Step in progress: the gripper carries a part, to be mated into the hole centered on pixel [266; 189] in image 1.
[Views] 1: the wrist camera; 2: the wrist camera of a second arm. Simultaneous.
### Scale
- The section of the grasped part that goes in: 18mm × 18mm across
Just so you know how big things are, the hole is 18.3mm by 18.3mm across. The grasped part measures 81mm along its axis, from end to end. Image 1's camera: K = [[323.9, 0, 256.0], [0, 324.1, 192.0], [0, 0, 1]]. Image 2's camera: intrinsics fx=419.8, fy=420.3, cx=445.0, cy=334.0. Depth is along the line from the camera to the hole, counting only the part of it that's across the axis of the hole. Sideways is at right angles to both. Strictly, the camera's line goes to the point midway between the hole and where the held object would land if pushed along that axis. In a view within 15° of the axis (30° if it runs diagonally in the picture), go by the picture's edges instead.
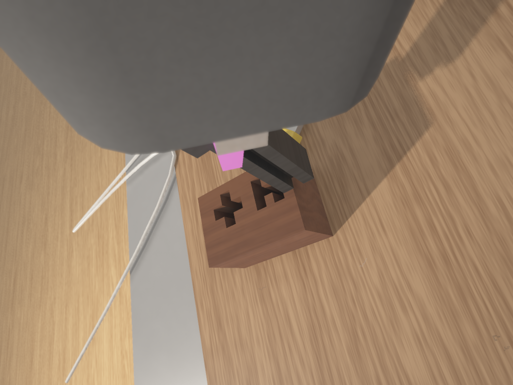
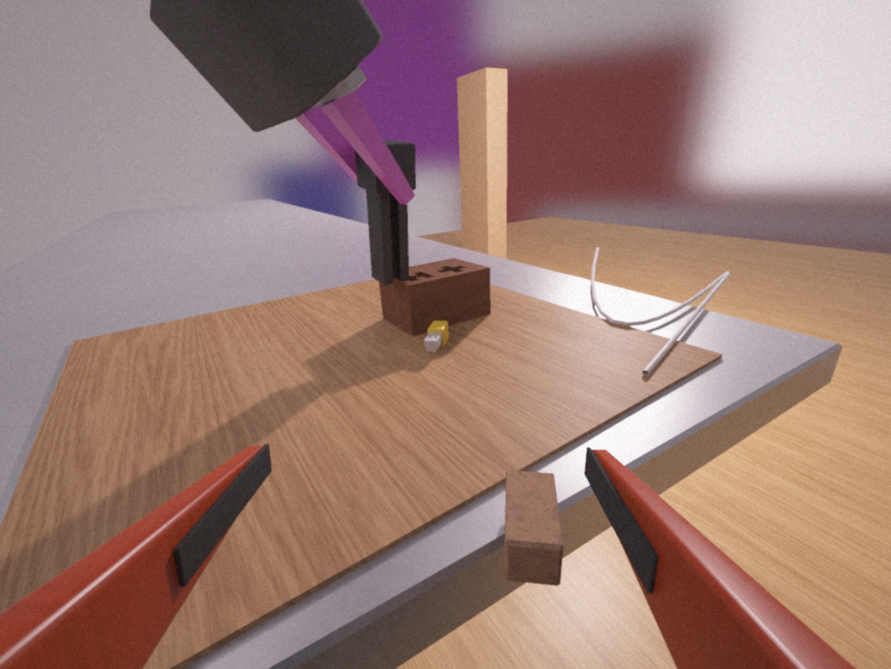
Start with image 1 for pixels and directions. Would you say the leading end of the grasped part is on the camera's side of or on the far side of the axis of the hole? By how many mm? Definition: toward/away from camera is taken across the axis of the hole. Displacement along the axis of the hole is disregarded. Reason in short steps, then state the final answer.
Image 1: tip at x=294, y=171, hole at x=266, y=189
Image 2: tip at x=390, y=278, hole at x=416, y=276
Let g be the gap along the axis, d the offset away from image 1's camera, and s the offset downward in image 1
s ≈ -14.7 mm
In image 1 it looks -10.5 mm out along the axis: 0.59 g + 0.8 d + 0.06 s = -10.5
In image 2 it looks -0.3 mm out along the axis: 0.97 g - 0.06 d + 0.24 s = -0.3
Solving: g = 2.5 mm, d = -13.8 mm
So: 13.8 mm to the camera's side
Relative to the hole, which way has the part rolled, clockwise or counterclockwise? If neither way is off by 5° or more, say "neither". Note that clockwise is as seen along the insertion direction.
neither
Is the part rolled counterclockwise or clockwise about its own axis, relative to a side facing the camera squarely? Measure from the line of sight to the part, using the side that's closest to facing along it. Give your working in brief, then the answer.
Across its tip, its midline runs from x=280, y=178 to x=310, y=163
Square to the camera, that would run from x=284, y=185 to x=305, y=156
So it's rolled about 34° clockwise
So: clockwise
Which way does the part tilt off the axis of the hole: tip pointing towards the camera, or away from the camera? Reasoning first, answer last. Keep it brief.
If it were straight, the part would be seen about 33° from end-on
It's seen about 39° from end-on
Its rear end leans 39 - 33 = 6° away from the camera, so its tip points towards the camera
So: towards
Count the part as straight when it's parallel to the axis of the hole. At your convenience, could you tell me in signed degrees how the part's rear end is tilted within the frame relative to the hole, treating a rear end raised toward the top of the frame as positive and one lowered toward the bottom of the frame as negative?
+6°
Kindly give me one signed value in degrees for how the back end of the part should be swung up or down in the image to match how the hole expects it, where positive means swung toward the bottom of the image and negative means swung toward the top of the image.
+6°
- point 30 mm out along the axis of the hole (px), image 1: x=231, y=176
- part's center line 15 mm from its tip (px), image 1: x=278, y=159
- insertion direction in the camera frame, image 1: [0.58, 0.19, 0.79]
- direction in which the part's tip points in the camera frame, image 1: [0.60, 0.31, 0.73]
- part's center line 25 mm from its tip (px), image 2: x=388, y=240
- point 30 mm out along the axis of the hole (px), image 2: x=413, y=231
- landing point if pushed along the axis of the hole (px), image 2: x=390, y=282
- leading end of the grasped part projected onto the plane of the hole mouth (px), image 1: x=297, y=172
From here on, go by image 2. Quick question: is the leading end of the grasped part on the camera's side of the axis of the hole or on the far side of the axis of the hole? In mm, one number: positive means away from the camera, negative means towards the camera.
-10.1
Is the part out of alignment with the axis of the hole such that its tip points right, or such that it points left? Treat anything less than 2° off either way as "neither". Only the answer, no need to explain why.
left
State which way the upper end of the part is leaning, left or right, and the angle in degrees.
Right, 3 degrees
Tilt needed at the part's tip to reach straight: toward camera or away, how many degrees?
Toward, 7°
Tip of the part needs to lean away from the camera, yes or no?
No
